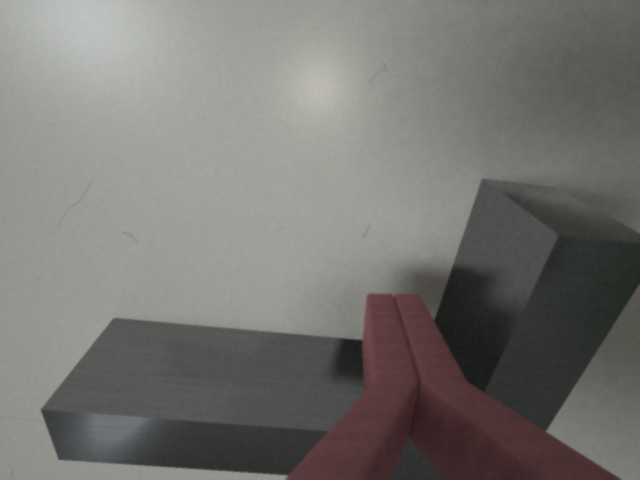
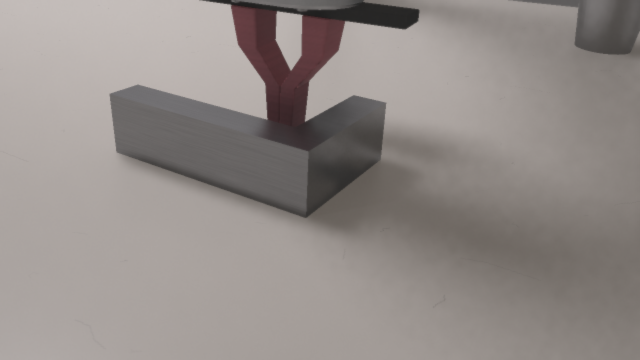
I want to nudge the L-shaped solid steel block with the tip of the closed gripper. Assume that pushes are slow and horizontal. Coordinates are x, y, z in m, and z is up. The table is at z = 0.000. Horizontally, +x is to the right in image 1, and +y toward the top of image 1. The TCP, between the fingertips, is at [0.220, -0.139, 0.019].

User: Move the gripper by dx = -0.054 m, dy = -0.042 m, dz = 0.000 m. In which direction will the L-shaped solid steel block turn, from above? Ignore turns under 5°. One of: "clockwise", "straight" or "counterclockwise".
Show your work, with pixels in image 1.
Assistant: The push goes from [390, 321] to [204, 427].
In image 1, it goes mostly left.
The center of mass is at [359, 372]. Projected to the push's height, it's at [360, 379].
The push's line passes above the center of mass.
Pushing left, above the center of mass, turns it counterclockwise.
Answer: counterclockwise
